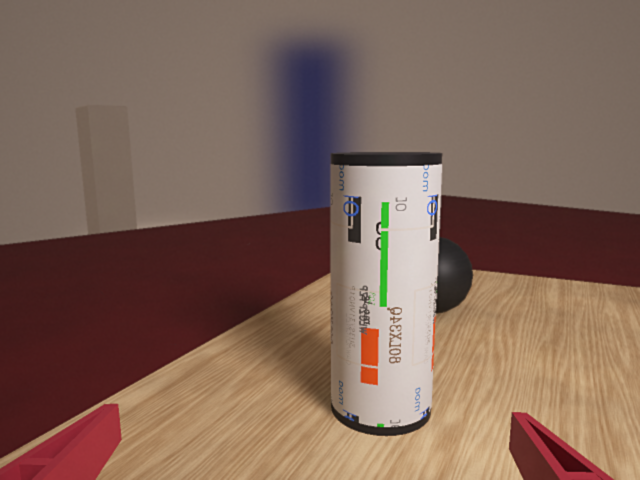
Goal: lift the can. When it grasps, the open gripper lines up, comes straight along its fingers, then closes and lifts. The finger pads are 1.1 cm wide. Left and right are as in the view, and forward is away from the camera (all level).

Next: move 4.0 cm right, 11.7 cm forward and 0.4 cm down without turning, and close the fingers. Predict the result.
It's held firmly, and lifts cleanly.

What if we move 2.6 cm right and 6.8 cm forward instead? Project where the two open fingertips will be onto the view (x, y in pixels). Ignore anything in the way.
(253, 326) and (511, 329)

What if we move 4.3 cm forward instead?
(169, 352) and (461, 357)

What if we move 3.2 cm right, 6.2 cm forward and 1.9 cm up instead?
(264, 285) and (535, 287)

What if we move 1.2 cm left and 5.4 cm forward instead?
(146, 340) and (420, 344)

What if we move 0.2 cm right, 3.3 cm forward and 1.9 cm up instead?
(163, 312) and (482, 316)

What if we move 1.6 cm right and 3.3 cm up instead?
(172, 302) and (586, 306)

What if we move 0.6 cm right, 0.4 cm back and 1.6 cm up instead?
(134, 372) and (547, 379)

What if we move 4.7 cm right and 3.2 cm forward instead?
(299, 367) and (618, 372)
